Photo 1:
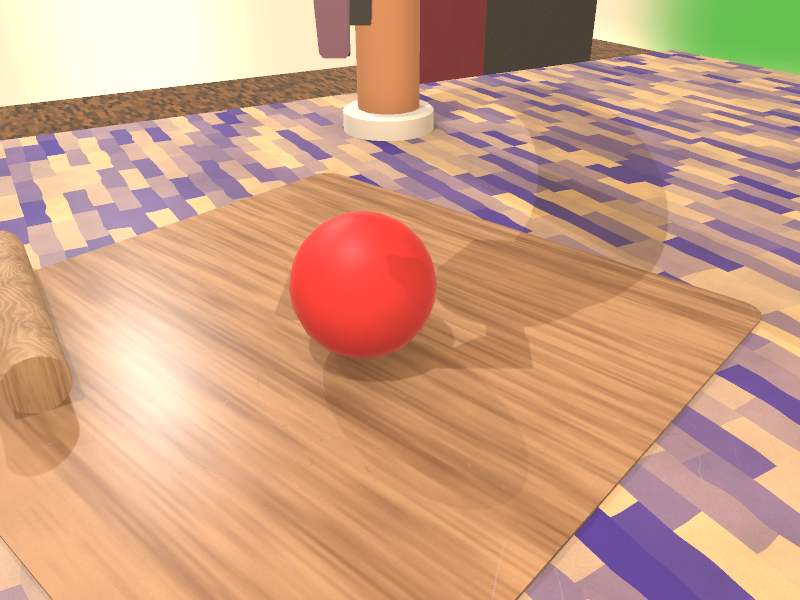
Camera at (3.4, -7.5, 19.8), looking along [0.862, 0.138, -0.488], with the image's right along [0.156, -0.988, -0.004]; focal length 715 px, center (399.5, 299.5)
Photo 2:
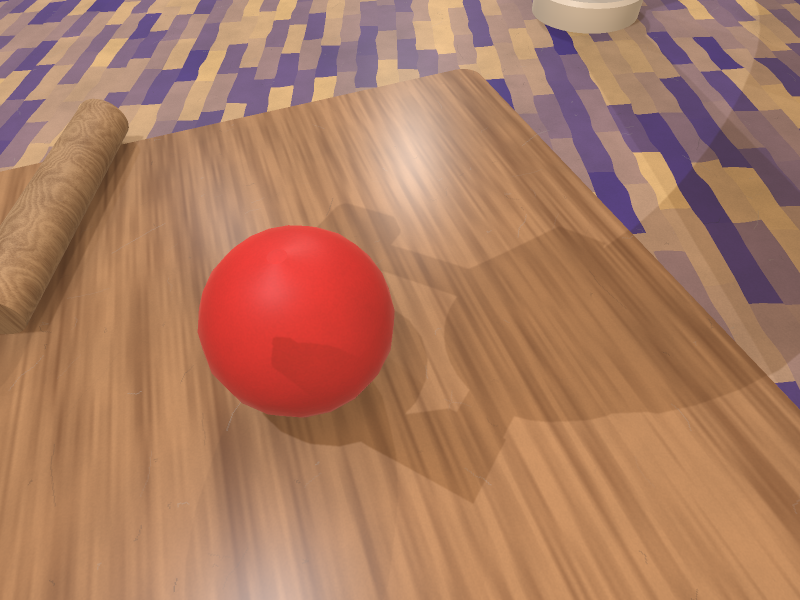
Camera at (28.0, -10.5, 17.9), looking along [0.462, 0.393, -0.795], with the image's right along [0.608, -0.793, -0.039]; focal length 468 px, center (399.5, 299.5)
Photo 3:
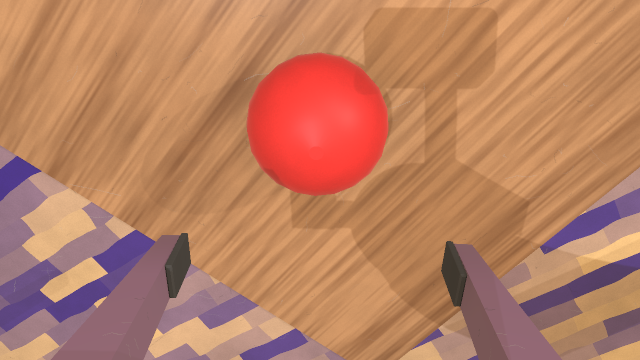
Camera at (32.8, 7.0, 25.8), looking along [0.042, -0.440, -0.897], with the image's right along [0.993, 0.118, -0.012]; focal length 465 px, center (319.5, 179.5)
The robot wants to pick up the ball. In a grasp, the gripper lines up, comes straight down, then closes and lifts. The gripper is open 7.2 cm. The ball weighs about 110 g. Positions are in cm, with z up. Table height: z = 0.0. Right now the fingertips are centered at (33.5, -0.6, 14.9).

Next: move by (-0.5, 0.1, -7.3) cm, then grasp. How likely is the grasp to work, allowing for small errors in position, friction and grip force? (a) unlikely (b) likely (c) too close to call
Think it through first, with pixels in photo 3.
Open fingertips: (224, 145) and (394, 151)
Their height above the table: 7.5 cm
Way in: clear.
Between the pads: nothing. They close 0.4 cm short of it.
Answer: a

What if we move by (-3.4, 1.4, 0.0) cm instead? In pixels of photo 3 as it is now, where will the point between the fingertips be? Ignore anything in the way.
(197, 196)

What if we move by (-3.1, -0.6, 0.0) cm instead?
(206, 257)

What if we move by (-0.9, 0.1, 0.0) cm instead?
(284, 244)

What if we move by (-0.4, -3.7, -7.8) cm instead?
(301, 218)

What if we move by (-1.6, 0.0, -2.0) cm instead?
(268, 210)

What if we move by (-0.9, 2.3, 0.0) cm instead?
(292, 175)
